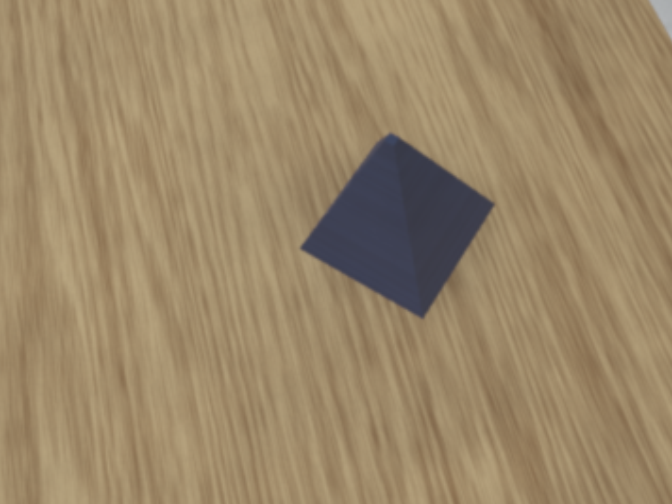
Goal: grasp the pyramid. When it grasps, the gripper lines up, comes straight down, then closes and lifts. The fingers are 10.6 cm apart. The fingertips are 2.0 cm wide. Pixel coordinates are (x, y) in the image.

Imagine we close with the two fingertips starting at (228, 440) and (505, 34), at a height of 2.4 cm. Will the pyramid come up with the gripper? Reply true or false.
true
